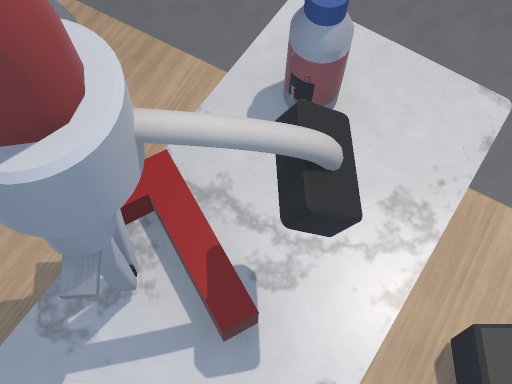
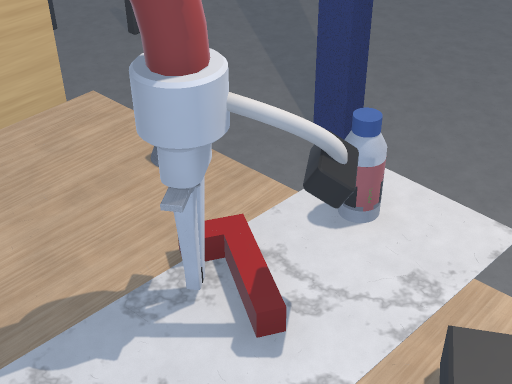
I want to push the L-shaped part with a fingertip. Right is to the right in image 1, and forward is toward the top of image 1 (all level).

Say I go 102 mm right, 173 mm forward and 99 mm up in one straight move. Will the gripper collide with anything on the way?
No.
